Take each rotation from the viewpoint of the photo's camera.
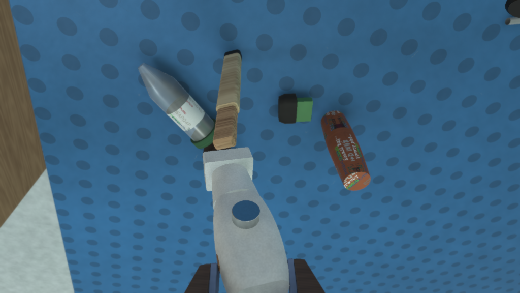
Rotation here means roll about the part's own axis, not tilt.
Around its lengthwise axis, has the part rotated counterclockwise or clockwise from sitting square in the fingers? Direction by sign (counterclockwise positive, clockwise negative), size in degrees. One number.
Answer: -5
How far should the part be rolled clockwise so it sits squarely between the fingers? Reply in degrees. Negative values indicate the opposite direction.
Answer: -5
